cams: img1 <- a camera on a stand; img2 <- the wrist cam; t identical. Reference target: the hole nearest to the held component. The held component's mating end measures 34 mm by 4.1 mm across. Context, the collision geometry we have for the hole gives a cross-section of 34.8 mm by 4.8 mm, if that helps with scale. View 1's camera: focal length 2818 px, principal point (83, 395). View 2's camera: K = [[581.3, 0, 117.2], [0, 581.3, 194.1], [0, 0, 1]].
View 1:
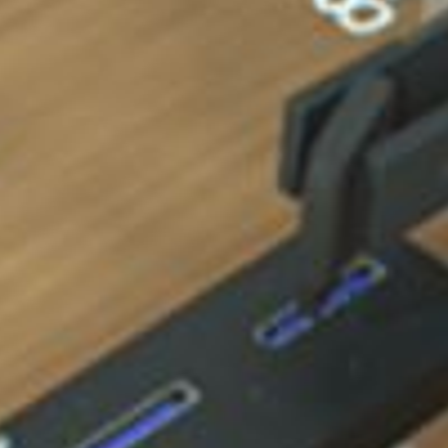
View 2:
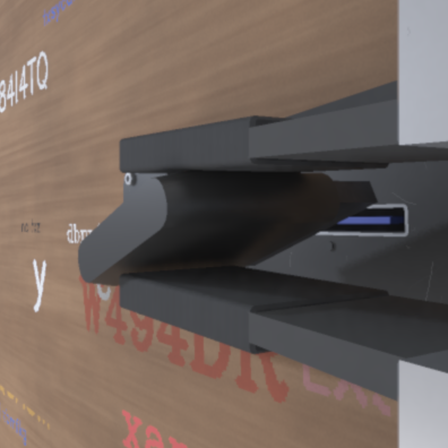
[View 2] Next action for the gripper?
Turn the held component 22° clockwise, as seen from its rear end. Shift the held component 1.3 mm toward the top of the picture and 2.2 mm further from the camera. Then push it straight in.
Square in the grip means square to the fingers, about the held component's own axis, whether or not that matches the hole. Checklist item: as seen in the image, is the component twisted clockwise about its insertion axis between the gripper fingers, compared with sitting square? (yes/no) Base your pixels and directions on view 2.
No
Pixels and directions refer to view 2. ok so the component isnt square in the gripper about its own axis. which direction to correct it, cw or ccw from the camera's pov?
cw
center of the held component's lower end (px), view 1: (334, 271)
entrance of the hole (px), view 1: (319, 302)
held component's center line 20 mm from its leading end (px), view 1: (342, 201)
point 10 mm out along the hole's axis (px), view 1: (323, 268)
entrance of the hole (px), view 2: (328, 220)
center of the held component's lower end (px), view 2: (306, 228)
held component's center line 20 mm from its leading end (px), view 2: (226, 231)
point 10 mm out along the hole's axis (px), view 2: (293, 221)
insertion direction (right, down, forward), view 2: [0.88, 0.00, 0.48]
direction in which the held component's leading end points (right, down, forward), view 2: [0.88, 0.00, 0.48]
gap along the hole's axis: 8.7 mm
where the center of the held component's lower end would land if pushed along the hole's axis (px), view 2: (337, 226)
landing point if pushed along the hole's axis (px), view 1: (331, 300)
